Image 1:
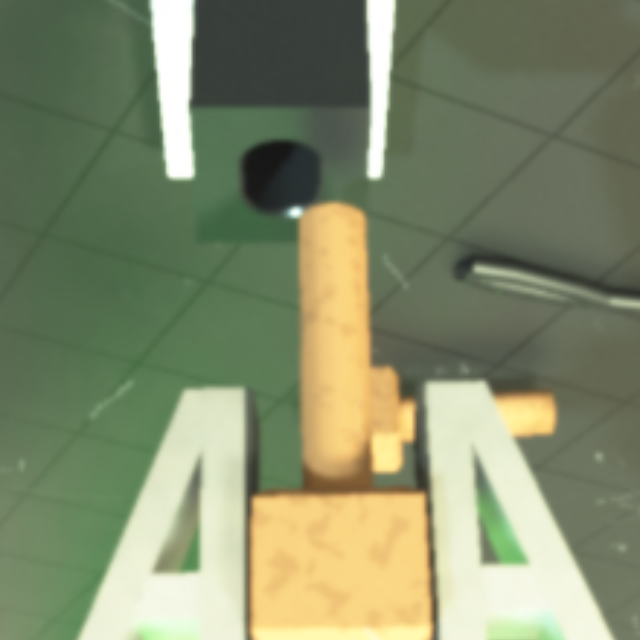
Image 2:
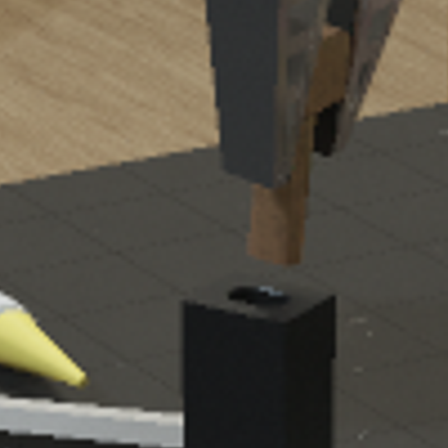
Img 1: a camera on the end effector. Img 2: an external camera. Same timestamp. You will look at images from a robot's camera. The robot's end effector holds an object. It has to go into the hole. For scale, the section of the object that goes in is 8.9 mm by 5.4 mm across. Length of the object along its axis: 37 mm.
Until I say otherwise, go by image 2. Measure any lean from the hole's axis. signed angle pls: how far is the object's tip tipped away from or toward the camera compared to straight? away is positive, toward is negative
+2.8°
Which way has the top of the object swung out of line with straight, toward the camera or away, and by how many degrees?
Toward the camera, 2.8°
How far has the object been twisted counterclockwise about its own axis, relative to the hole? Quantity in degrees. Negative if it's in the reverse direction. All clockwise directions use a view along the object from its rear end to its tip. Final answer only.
+2.2
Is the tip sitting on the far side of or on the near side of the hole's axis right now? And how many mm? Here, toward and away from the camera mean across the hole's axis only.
Far side, 4 mm
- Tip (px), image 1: (332, 231)
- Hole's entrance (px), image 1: (280, 179)
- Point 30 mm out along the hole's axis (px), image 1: (281, 494)
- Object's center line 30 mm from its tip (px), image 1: (340, 577)
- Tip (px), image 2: (275, 256)
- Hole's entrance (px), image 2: (258, 296)
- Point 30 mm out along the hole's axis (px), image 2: (258, 109)
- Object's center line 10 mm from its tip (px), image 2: (280, 195)
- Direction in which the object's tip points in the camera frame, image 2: [-0.09, 0.84, 0.53]
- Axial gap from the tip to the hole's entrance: 5 mm
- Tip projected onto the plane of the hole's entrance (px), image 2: (275, 288)
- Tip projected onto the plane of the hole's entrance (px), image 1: (331, 181)
